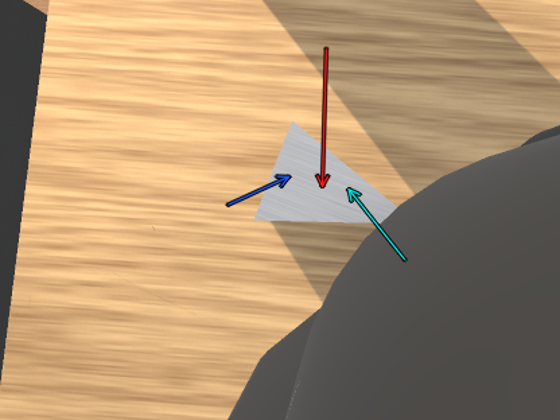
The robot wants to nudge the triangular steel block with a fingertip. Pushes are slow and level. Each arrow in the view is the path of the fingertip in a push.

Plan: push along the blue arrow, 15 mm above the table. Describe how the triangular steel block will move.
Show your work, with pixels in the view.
The push goes from (228, 204) to (288, 176).
In the view, it goes mostly right.
The center of mass is at (323, 189).
The push's line passes above the center of mass.
Pushing right, above the center of mass, turns it clockwise.
Answer: It slides, and turns clockwise by about 15° (seen from above).
